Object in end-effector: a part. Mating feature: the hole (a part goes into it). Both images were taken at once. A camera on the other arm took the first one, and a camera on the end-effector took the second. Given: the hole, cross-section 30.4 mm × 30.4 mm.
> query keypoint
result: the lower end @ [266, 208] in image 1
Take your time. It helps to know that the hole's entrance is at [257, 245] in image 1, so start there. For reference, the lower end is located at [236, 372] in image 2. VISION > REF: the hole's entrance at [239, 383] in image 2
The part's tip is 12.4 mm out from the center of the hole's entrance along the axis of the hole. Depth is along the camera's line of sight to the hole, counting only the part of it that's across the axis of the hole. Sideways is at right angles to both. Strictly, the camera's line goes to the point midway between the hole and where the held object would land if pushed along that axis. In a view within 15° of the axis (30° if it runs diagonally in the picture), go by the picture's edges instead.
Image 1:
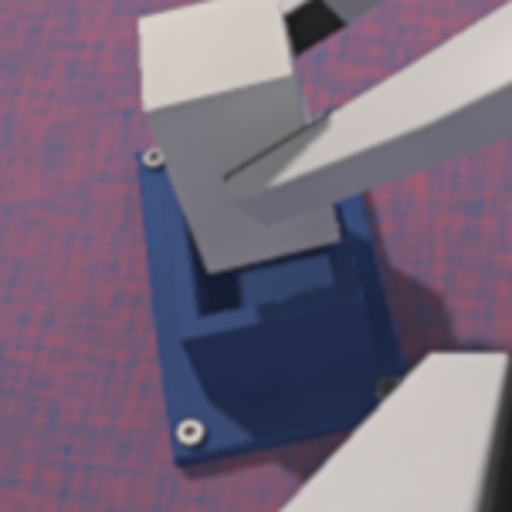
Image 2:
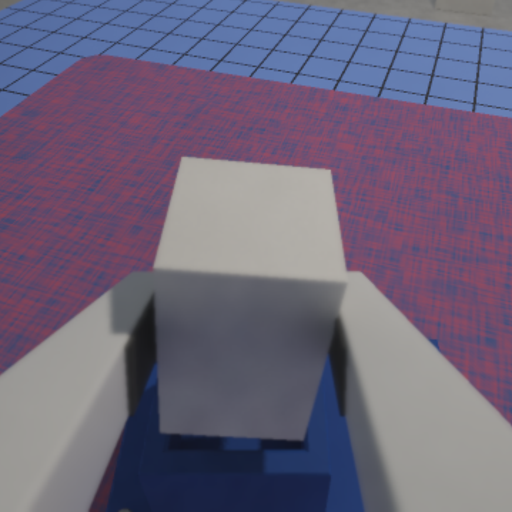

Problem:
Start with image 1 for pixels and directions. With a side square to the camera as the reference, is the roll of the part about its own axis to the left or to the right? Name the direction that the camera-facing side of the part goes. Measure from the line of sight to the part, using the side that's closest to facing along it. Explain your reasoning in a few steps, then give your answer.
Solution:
Across its lower end, its midline runs from [203, 224] to [329, 192]
Square to the camera, that would run from [204, 229] to [327, 187]
So it's rolled about 7° to the left
Answer: left
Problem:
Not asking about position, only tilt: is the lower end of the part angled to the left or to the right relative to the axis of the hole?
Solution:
right
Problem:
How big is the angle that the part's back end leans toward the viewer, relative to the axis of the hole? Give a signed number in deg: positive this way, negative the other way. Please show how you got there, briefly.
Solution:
Lower end at [266, 208]
30 mm back along its center line: [232, 109]
If it were straight, that would be at [240, 119]
The difference has a component of 12.3 px away from the viewer
At about 3.63 px/mm, that's 12.3 / 3.63 = 3.4 mm
Its back end leans asin(3.4 / 30) = 7° that way, so its lower end points toward the viewer
Answer: -7
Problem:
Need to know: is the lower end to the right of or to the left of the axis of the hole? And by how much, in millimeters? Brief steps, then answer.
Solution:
Lower end at [266, 208], hole at [257, 245]
Gap along the axis ≈ 12.4 mm
Pushed straight in, it lands at [275, 241]
Its miss has a component of 18.5 px to the right
Scale that way ≈ 4.39 px/mm
Offset = 18.5 / 4.39 = 4.2 mm
Answer: right, 4.2 mm
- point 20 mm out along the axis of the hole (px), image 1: [240, 191]
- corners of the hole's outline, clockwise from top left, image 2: [186, 329], [299, 329], [304, 448], [167, 448]
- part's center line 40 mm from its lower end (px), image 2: [251, 242]
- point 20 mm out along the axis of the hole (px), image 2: [235, 335]
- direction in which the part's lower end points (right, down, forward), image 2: [-0.11, 0.81, 0.58]
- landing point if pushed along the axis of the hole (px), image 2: [239, 400]
